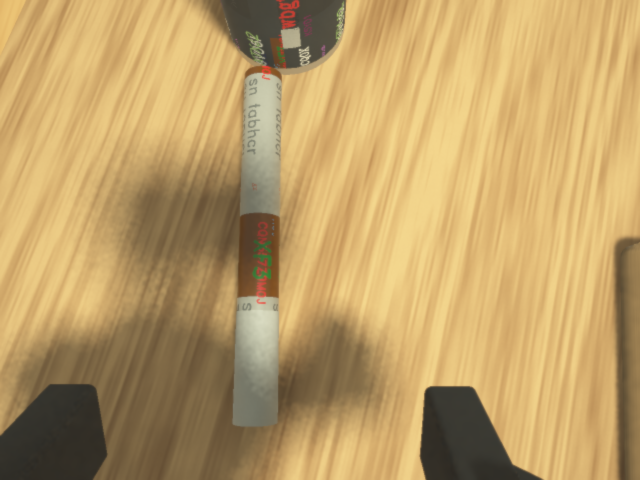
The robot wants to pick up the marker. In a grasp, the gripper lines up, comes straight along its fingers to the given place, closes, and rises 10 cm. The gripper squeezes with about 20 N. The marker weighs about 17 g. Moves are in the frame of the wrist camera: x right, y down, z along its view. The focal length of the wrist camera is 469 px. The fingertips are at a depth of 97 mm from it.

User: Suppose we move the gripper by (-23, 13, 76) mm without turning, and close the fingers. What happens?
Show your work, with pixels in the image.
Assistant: Open fingertips: (136, 377) and (314, 378)
Their height above the table: 9 mm
Way in: clear.
The fingers overlap it by 13 mm from their tips.
Width at the pads: 16 mm
Once gripped, the pads press on it about 5° from head-on.
Weight: about 17 g
Center of mass: (259, 236)
The pads can hold that.
Answer: It's held firmly, and lifts cleanly.
